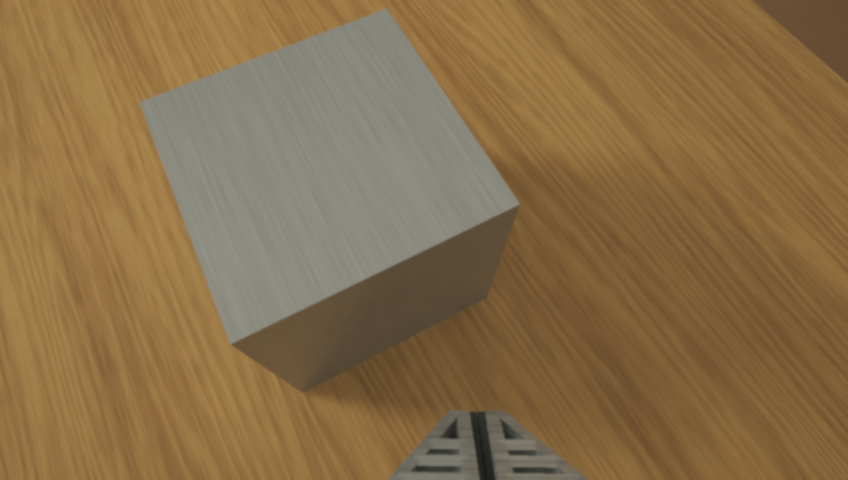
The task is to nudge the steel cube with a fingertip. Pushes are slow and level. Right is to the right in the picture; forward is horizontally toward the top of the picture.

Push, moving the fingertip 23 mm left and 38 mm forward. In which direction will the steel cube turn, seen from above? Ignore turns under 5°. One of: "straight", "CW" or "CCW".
straight

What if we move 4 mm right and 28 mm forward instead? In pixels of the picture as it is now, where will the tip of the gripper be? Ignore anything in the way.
[487, 292]

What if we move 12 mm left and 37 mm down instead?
[416, 440]

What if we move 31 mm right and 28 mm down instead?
[591, 438]

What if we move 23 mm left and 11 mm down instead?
[364, 433]

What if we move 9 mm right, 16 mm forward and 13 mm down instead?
[508, 361]

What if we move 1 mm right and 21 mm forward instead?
[476, 324]

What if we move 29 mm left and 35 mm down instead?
[349, 440]

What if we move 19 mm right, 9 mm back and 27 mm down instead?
[547, 479]
